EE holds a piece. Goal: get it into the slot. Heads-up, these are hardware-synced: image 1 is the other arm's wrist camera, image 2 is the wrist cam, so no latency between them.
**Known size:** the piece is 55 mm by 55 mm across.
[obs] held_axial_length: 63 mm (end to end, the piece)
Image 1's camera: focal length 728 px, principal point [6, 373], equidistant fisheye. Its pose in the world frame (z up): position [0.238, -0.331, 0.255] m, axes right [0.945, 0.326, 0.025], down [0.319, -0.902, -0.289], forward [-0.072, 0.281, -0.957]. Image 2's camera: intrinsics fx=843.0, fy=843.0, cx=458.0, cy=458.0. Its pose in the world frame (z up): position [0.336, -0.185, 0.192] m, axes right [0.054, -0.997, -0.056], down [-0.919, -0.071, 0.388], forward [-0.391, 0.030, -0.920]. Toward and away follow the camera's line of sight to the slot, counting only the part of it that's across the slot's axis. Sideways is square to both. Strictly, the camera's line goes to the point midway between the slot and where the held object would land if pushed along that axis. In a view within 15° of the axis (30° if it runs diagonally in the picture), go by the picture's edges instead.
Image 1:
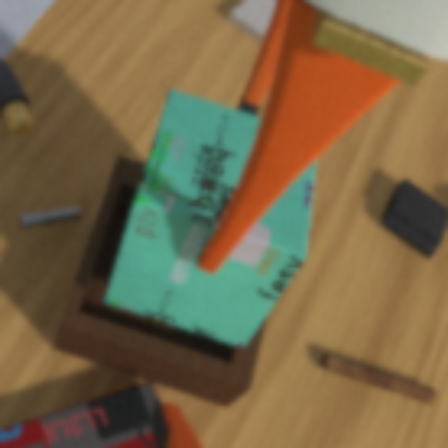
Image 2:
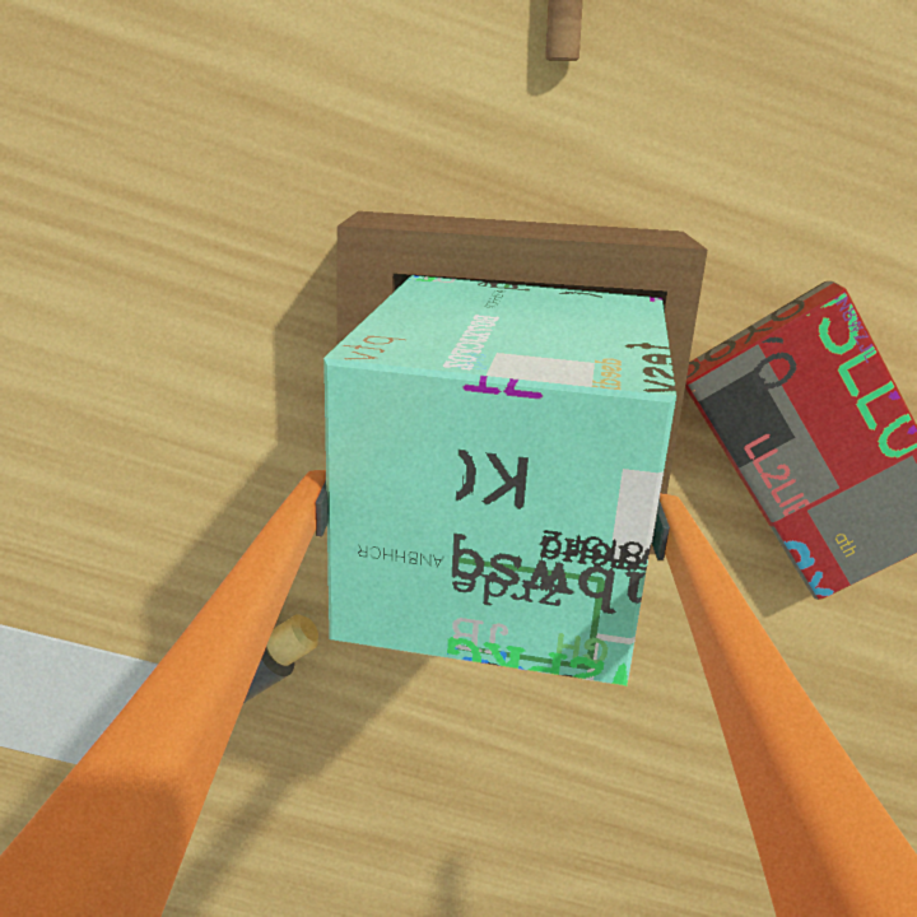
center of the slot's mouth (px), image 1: [175, 268]
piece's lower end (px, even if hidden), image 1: [189, 268]
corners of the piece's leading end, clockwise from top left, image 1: [139, 198], [261, 238], [241, 346], [107, 302]
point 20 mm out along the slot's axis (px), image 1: [188, 246]
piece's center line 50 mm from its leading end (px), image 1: [224, 189]
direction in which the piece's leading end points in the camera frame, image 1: [-0.03, 0.41, 0.91]
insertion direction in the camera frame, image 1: [-0.02, 0.29, 0.96]
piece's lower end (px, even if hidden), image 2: [524, 402]
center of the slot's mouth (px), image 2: [518, 411]
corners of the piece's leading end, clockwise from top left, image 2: [416, 279], [657, 301], [624, 517], [410, 489]
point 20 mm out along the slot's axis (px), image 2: [519, 442]
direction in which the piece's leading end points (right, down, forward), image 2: [0.18, -0.41, 0.89]
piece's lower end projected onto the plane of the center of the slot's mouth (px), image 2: [523, 394]
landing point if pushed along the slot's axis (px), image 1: [185, 274]
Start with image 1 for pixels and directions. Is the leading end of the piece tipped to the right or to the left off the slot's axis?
right
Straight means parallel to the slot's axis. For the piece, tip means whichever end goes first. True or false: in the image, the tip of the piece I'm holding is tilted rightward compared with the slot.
True
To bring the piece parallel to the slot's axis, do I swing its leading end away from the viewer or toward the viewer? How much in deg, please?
away, 6°
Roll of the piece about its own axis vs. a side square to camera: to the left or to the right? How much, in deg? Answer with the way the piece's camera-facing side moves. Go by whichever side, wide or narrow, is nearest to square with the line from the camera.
right, 9°
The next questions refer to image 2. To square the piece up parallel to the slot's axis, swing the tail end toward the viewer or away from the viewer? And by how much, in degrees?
toward, 1°
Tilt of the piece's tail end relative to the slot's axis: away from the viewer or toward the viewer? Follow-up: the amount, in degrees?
away, 1°
